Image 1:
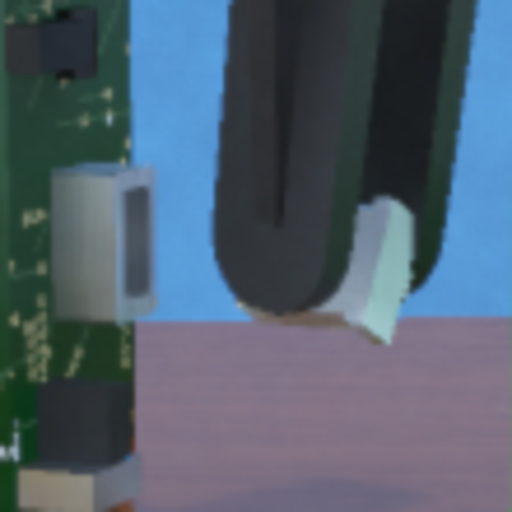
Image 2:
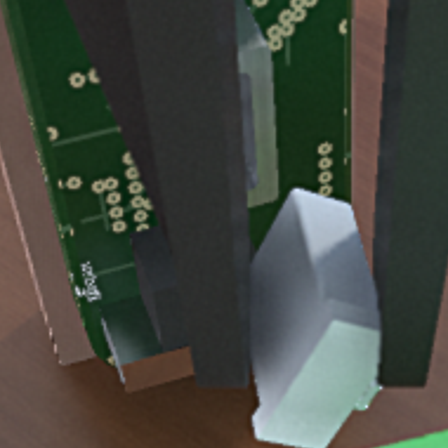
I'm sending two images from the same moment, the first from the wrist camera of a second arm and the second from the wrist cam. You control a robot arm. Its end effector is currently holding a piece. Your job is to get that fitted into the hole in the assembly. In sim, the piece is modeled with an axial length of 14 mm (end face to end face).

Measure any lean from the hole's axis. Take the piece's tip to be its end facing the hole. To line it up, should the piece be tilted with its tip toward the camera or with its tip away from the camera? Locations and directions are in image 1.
Tilt it 9° with its tip toward the camera.

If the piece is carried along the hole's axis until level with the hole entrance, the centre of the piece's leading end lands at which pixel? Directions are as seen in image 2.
(242, 148)

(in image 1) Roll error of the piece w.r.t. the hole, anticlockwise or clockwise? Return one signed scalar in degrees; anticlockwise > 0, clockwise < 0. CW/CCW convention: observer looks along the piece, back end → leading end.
-29

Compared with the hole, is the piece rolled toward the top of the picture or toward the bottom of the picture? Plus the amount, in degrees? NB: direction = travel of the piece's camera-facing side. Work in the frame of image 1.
29° up

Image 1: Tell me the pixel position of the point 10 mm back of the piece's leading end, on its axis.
(351, 269)

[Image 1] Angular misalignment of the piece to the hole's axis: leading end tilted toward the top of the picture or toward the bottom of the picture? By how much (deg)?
1° up

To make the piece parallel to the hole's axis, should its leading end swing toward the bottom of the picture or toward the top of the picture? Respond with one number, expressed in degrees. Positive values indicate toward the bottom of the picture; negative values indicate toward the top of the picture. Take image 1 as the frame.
1

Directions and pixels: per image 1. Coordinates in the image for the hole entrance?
(136, 244)

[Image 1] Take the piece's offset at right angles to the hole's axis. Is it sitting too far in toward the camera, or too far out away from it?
Too far out away from it

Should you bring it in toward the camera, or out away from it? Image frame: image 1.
In toward the camera

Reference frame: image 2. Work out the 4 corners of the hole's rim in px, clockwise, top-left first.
(183, 87), (250, 70), (258, 187), (197, 203)

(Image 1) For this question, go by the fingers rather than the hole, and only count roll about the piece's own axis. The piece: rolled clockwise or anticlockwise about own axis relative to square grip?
Clockwise

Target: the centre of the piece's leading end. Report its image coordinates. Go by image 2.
(291, 248)

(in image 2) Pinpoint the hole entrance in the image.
(222, 140)

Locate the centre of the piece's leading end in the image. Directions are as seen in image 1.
(259, 261)

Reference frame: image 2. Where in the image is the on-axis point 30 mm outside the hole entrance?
(355, 418)

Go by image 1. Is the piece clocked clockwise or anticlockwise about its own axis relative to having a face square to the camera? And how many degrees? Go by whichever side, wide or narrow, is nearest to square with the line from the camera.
19° clockwise

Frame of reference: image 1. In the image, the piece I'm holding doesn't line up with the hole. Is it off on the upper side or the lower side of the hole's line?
lower

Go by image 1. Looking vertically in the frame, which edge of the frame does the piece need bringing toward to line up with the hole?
The top edge

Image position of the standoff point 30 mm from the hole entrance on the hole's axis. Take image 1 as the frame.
(435, 261)

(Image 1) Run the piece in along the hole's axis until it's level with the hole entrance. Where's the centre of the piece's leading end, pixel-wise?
(143, 255)

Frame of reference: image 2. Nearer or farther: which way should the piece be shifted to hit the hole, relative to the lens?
Nearer

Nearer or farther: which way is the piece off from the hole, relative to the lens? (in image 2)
Farther
